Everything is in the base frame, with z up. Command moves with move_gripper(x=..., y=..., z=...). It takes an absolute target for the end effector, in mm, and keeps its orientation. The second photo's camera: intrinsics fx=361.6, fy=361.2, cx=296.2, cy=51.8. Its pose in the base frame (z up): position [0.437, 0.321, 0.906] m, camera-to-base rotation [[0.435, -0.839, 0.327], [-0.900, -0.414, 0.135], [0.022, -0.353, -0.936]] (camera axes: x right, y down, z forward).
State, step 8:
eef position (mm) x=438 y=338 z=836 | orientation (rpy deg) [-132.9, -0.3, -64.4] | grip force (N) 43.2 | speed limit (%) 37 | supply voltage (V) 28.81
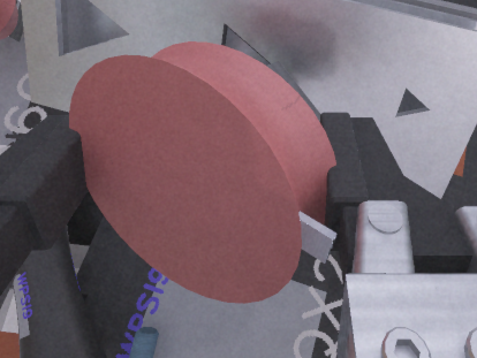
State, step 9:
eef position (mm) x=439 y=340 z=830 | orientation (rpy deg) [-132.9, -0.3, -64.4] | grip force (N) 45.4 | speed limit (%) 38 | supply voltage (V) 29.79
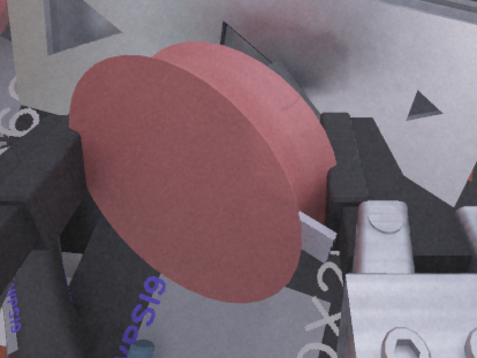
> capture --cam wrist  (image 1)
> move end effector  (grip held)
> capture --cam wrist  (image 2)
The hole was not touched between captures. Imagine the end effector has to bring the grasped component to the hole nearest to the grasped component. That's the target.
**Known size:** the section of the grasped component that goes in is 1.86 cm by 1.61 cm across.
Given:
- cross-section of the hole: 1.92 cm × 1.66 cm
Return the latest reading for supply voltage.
29.79 V
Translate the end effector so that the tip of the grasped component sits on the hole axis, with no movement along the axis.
move_gripper(x=440, y=356, z=834)
